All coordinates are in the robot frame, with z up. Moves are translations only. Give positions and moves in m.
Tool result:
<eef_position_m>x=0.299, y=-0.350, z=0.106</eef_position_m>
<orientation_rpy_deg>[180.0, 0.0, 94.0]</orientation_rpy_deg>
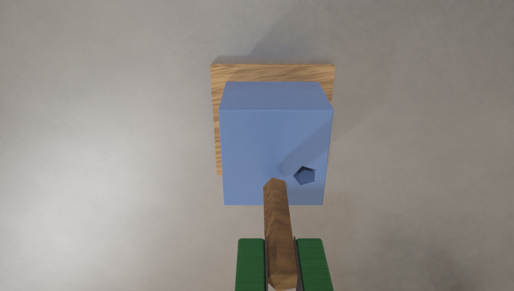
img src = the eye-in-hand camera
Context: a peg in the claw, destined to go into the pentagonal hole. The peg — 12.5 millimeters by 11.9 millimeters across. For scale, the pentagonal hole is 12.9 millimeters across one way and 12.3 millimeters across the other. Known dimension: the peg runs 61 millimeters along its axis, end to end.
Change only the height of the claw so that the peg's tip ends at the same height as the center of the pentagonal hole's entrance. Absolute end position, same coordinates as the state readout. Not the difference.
x=0.299, y=-0.350, z=0.098

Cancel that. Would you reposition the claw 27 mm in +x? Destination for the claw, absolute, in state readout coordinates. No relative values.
x=0.326, y=-0.350, z=0.106
